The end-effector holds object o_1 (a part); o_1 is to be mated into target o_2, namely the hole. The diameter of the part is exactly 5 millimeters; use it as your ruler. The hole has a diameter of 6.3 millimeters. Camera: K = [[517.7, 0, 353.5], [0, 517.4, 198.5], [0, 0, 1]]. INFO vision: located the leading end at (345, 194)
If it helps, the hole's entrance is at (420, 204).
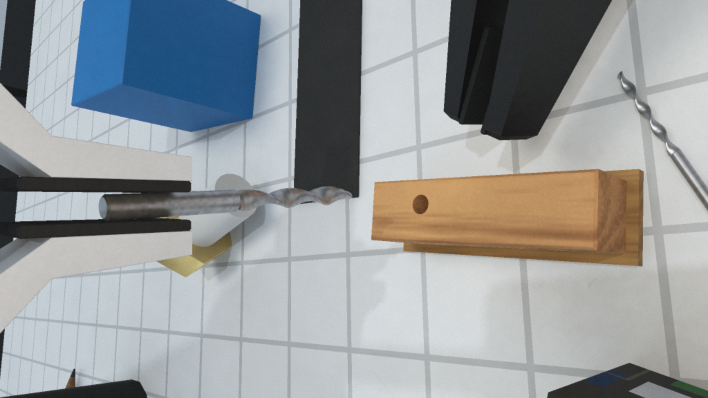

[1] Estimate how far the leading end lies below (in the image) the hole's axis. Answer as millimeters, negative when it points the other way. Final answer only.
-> 0.9
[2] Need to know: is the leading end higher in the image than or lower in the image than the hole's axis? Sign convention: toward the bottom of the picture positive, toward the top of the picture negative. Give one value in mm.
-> 0.9
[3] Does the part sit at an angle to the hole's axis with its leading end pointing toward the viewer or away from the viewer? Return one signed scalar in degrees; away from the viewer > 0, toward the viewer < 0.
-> 1
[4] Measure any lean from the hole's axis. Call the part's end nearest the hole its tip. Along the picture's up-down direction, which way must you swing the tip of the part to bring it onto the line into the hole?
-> Downward
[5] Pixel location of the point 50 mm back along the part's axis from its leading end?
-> (172, 204)
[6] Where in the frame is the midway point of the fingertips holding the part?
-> (173, 205)
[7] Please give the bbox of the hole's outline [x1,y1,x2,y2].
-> [412, 194, 428, 214]
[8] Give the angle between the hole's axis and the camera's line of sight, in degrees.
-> 37°
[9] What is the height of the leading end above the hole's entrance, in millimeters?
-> 33.8 mm
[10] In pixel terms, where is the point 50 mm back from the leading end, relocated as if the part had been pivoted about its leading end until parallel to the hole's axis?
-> (172, 166)
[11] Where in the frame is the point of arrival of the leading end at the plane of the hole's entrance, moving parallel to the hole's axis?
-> (420, 207)
